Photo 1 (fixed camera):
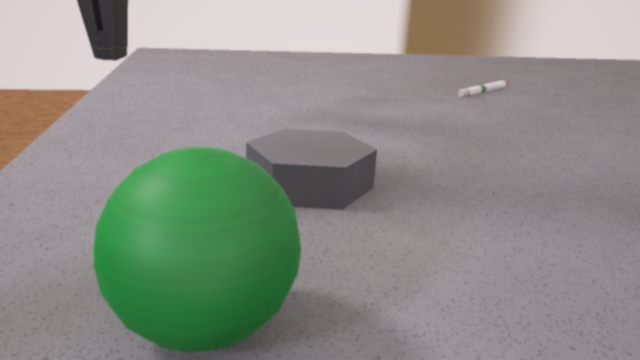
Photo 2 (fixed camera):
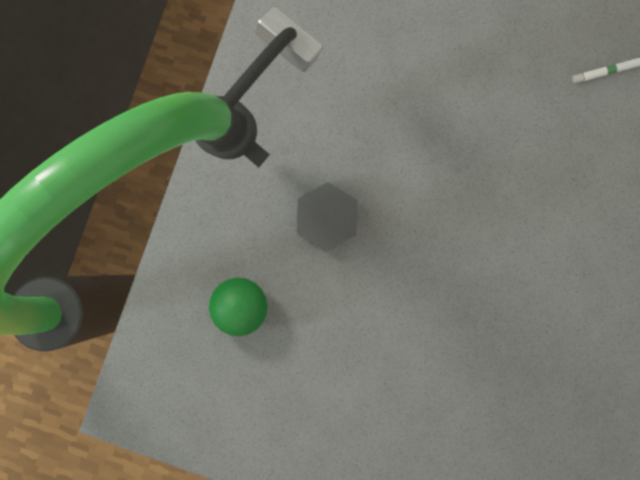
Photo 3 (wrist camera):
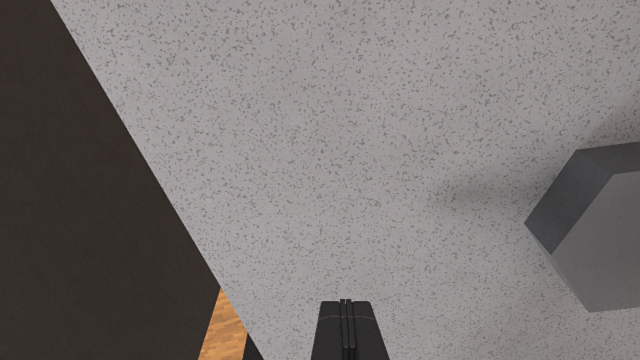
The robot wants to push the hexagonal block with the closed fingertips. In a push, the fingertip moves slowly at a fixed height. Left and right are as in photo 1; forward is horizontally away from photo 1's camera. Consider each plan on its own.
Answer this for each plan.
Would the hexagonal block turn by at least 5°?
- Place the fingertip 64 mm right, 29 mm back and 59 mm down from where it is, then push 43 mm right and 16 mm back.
Yes
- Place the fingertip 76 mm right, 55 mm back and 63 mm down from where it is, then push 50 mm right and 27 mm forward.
No
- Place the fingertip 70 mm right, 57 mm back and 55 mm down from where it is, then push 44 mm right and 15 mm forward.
Yes
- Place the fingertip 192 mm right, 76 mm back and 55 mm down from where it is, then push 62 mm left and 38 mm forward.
Yes
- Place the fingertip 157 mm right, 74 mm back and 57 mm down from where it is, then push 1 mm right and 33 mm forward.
Yes
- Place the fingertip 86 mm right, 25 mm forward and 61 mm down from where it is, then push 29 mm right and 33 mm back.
No
